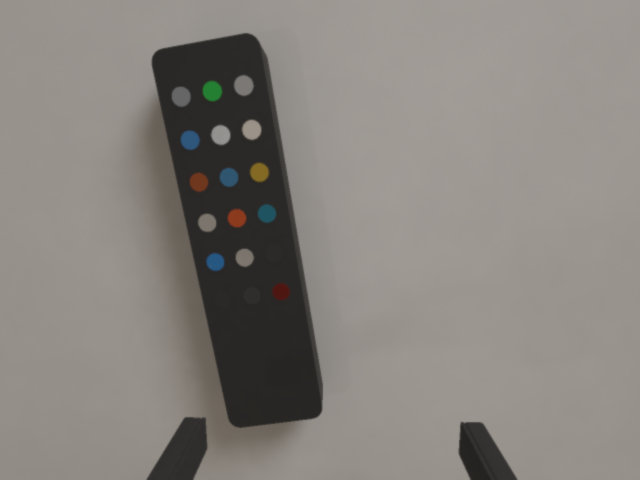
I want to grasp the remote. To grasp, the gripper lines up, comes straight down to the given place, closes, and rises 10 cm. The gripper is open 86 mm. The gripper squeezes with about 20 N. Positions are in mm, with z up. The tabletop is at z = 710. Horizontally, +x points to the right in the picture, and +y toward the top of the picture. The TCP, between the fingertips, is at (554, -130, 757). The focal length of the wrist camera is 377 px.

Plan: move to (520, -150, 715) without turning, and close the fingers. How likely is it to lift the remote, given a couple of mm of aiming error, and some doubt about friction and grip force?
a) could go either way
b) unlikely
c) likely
a
